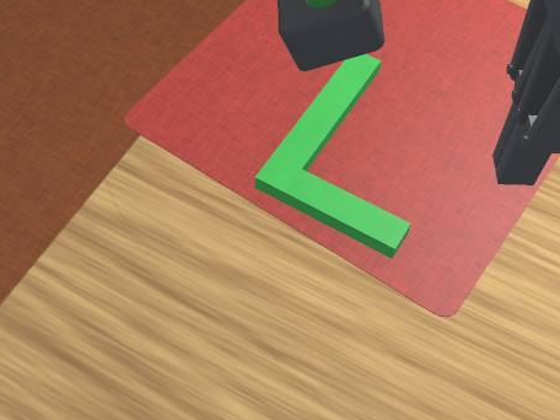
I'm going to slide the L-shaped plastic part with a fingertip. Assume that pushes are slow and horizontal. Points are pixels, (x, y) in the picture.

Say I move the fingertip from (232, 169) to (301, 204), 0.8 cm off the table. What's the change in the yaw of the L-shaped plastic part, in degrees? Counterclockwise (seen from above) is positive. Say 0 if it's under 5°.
25
